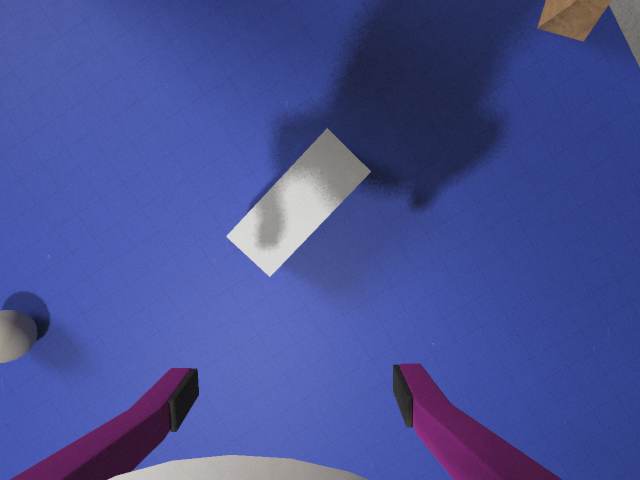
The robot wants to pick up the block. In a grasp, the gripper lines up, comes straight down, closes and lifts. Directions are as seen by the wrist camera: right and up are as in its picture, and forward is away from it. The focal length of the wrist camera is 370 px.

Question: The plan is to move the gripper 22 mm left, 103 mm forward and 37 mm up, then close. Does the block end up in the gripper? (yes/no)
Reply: no

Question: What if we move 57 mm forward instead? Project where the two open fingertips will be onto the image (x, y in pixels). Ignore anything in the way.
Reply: [236, 337] and [370, 334]

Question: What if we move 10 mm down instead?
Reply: [198, 410] and [392, 406]

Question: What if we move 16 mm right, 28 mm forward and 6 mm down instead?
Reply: [257, 370] and [416, 367]

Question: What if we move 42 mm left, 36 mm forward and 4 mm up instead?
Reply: [129, 341] and [280, 338]

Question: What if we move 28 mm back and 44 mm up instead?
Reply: [165, 256] and [412, 250]

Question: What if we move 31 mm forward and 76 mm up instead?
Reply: [222, 176] and [378, 173]

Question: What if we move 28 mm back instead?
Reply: [164, 421] and [413, 416]

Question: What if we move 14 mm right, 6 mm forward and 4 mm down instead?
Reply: [242, 386] and [427, 382]
